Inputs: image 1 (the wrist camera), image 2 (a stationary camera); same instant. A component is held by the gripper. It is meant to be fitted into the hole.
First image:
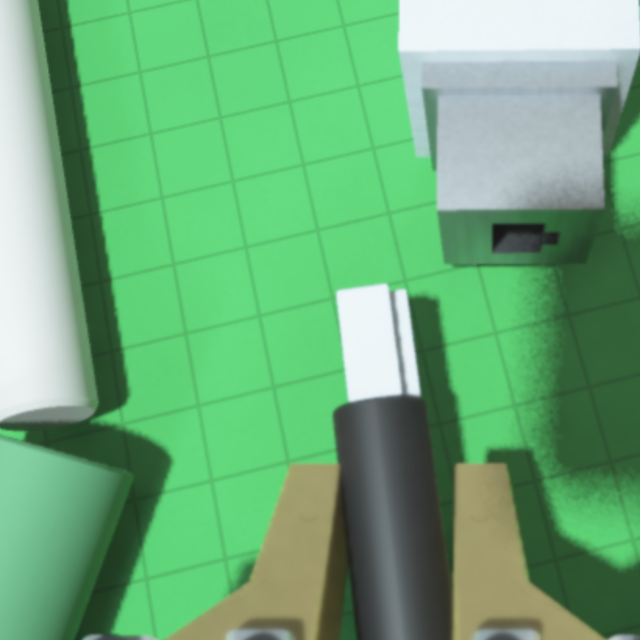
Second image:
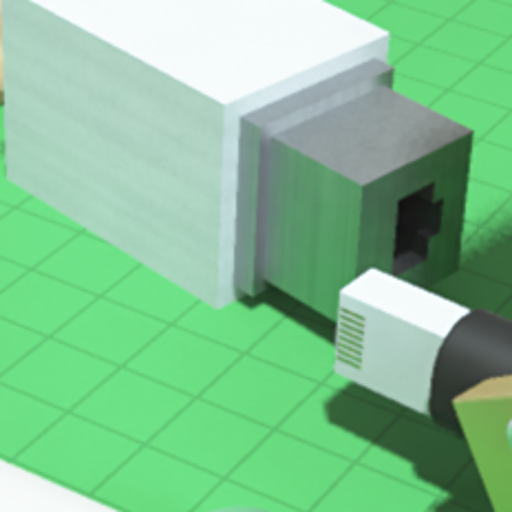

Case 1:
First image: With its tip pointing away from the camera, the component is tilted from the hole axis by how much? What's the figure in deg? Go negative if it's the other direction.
0.9

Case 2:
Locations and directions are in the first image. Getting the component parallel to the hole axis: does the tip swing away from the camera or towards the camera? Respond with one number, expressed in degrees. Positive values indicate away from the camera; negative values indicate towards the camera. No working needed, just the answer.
-0.9

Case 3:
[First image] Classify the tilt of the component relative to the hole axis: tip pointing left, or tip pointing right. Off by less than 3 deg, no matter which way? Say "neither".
left

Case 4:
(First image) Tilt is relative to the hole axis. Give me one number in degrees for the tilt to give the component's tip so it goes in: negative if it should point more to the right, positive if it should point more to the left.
-8.3°

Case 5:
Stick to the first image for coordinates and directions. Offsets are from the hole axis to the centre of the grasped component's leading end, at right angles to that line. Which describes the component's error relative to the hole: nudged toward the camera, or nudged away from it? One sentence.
It's nudged away from the camera.

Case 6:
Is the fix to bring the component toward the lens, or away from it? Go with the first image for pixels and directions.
Toward the lens, 1 mm.

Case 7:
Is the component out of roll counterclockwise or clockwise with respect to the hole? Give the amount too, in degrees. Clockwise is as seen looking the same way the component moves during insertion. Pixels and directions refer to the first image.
clockwise, 1.0 deg

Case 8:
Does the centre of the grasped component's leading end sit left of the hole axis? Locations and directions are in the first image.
yes
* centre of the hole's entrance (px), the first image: (517, 238)
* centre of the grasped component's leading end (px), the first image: (366, 299)
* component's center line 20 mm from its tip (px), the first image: (384, 444)
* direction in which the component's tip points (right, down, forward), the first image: [-0.14, -0.95, 0.26]
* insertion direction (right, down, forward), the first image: [0.00, -0.97, 0.25]
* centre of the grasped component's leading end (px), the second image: (351, 319)
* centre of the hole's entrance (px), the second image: (412, 230)
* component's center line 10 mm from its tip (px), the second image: (420, 350)
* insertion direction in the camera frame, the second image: [-0.72, -0.41, 0.57]
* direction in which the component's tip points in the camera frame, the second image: [-0.81, -0.35, 0.47]
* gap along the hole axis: 9 mm
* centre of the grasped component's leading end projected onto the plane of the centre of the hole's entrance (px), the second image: (300, 289)
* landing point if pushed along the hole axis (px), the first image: (368, 239)

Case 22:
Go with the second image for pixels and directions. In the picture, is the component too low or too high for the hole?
It's too low in the picture.

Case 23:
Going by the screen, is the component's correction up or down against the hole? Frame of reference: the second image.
The correction is up on the screen.
